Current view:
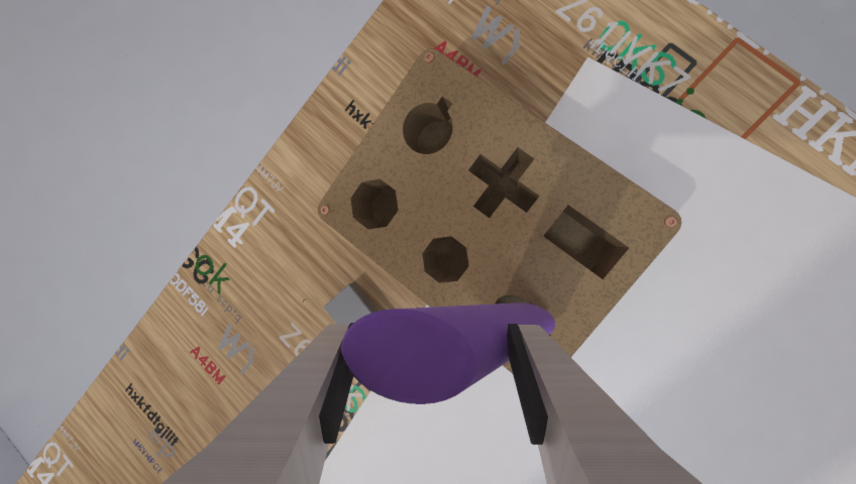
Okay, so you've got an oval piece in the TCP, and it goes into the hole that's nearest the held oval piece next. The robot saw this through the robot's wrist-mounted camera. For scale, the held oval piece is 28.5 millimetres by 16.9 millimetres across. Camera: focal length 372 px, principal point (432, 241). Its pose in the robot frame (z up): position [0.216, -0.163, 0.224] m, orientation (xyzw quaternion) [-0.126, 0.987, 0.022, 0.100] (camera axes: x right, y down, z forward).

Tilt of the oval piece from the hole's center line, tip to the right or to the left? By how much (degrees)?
13° right
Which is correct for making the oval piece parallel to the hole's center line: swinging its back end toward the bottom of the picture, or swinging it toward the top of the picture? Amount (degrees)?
9° down
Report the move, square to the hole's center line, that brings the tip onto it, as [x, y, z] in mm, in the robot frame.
[0.3, 0.8, 0.0]
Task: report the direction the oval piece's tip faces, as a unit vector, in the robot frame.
[-0.26, 0.10, -0.96]
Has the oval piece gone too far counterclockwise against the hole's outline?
Yes
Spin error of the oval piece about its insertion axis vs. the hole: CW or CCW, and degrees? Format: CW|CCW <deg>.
CCW 36
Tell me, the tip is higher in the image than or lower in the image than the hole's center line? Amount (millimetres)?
1 mm higher
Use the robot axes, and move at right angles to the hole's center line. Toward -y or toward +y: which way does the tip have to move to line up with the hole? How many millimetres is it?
1 mm +y
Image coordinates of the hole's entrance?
(522, 319)
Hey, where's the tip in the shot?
(523, 321)
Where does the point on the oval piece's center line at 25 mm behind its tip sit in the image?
(511, 324)
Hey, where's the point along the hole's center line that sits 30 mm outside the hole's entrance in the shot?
(524, 336)
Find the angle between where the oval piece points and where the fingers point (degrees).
40
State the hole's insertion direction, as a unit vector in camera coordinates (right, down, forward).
[0.20, -0.02, 0.98]
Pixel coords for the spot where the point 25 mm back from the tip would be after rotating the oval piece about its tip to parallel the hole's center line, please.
(525, 335)
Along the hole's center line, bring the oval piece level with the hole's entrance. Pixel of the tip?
(523, 318)
